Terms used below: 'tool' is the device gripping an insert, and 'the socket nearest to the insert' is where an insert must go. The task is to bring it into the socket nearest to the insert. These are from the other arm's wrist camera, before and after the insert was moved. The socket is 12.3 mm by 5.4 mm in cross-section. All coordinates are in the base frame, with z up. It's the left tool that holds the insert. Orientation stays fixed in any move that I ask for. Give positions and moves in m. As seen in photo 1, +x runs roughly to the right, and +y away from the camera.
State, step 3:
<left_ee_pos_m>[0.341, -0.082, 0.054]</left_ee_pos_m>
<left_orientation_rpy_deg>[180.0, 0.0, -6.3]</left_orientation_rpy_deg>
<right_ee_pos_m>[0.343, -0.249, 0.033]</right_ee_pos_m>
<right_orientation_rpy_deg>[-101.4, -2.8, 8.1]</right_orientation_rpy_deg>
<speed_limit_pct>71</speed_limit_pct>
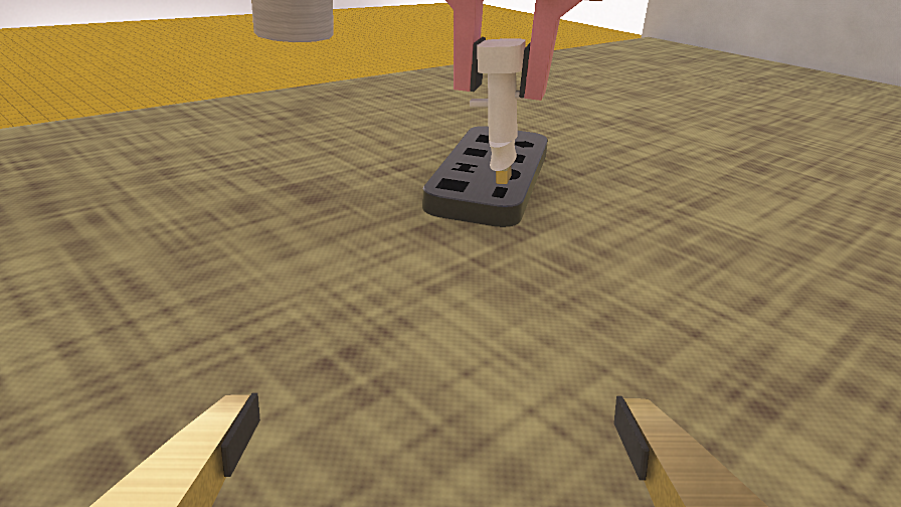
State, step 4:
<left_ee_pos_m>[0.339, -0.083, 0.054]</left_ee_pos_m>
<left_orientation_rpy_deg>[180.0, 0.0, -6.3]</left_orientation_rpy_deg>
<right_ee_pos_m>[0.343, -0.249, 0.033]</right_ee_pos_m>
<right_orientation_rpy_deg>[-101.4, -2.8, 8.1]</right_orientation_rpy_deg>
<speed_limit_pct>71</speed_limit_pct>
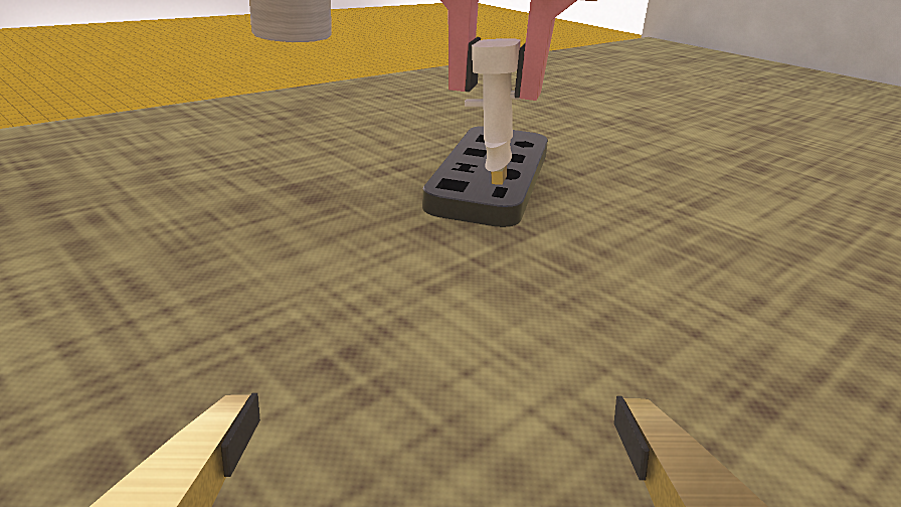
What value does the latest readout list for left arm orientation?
[180.0, 0.0, -6.3]
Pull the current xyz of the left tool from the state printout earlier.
[0.339, -0.083, 0.054]
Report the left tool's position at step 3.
[0.341, -0.082, 0.054]
